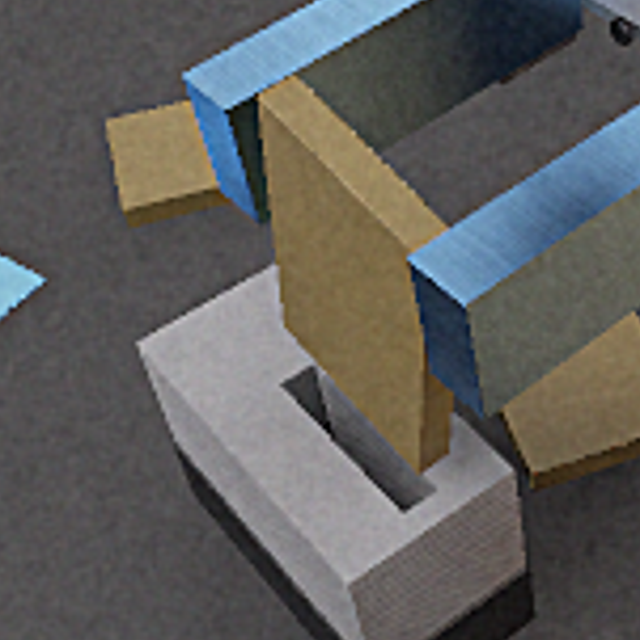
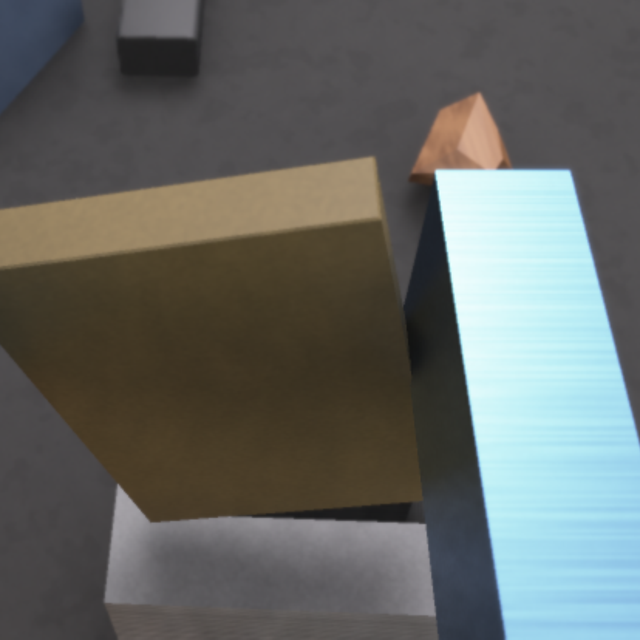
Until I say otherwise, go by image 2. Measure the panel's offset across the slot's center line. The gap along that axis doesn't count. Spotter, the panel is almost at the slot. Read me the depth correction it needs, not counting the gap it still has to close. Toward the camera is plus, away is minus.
-3.2 mm

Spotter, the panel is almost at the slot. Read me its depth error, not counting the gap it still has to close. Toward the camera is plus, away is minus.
+3.2 mm

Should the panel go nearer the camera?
No

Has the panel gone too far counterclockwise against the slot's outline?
Yes

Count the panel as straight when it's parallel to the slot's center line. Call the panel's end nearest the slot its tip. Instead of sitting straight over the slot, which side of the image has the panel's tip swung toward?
Right

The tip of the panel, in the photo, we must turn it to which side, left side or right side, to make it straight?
left
